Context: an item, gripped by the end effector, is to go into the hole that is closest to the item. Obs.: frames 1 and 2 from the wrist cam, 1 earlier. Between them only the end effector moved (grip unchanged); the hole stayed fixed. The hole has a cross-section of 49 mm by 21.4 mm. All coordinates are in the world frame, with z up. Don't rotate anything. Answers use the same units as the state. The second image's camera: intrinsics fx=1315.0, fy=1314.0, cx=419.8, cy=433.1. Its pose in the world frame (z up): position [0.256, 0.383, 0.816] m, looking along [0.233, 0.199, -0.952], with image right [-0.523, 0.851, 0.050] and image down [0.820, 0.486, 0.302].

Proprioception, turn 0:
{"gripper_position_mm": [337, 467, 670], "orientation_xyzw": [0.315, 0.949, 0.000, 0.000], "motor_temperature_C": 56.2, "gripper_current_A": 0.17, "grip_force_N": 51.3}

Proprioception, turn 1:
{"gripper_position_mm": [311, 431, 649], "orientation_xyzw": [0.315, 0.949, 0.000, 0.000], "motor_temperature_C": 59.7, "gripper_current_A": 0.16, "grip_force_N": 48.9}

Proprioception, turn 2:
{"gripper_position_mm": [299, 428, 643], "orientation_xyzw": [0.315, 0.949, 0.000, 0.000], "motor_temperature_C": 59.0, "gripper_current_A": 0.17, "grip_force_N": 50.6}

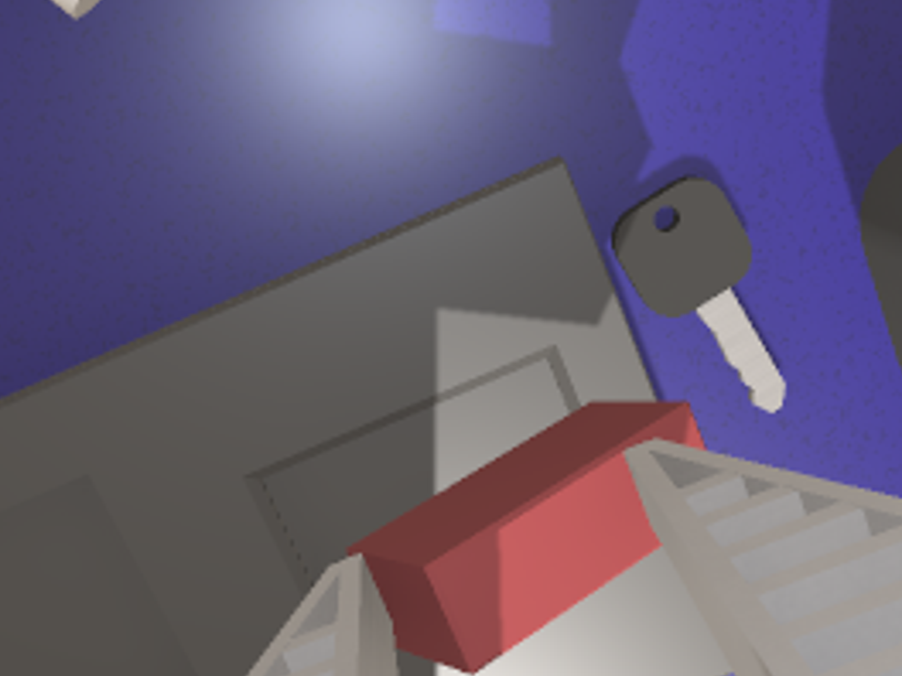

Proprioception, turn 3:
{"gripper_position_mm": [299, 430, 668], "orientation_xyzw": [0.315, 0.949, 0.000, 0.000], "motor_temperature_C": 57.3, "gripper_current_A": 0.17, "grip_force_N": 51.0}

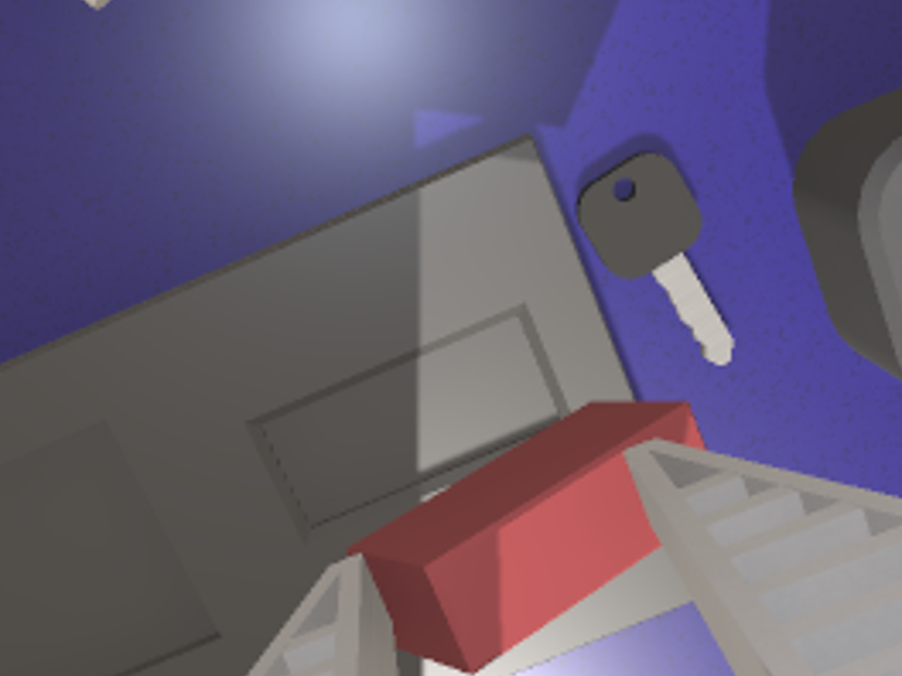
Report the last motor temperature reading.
57.3 C

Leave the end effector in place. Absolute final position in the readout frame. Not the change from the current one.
[299, 430, 668]

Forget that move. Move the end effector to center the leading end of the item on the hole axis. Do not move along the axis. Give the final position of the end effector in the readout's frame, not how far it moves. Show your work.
Now at [299, 430, 668]
Move by [8, -4, 0]
x: 299 + 8 = 307
y: 430 - 4 = 426
z: 668 + 0 = 668
Answer: [307, 426, 668]

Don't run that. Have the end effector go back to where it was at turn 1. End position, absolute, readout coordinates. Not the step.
[311, 431, 649]
